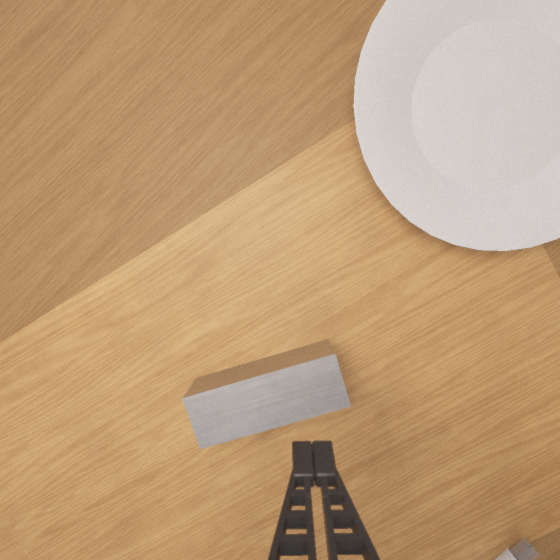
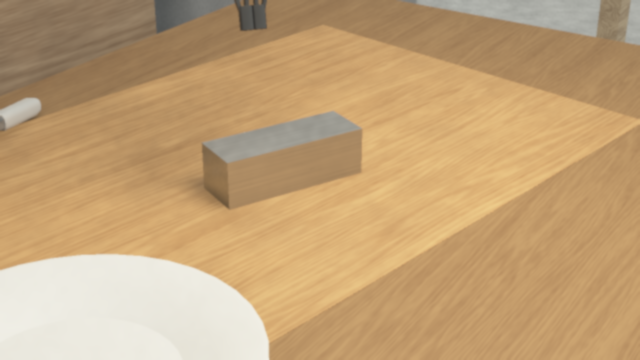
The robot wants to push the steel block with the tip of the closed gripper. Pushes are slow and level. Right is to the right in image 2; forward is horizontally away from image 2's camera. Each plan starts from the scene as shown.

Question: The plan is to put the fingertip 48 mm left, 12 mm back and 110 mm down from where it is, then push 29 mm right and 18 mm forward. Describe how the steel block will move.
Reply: It slides along with almost no turn.

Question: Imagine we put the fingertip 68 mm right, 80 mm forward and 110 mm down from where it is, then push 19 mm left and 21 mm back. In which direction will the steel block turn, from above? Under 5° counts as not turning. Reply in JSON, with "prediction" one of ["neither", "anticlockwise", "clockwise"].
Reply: {"prediction": "neither"}

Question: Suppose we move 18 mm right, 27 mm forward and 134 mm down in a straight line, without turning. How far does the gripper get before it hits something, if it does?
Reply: About 85 mm

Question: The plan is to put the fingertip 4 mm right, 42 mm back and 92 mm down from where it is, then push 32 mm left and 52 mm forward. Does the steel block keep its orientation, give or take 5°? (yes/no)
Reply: no

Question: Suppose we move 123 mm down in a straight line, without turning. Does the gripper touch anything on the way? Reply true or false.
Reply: true

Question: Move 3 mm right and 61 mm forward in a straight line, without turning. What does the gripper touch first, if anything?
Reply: Nothing

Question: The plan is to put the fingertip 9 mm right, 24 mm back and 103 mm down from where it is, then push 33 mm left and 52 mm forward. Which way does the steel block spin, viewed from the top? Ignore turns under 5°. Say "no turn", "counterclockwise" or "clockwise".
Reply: clockwise

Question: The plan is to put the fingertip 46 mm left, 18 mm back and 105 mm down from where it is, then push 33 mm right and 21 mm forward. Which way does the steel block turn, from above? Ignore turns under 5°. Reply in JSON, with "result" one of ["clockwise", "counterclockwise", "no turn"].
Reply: {"result": "no turn"}

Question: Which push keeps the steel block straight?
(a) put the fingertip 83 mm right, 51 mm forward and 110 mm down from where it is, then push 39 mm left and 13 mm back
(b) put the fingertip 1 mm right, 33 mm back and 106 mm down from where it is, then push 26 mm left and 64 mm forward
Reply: (a)

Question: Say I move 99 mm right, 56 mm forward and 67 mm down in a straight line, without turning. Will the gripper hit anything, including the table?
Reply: No.
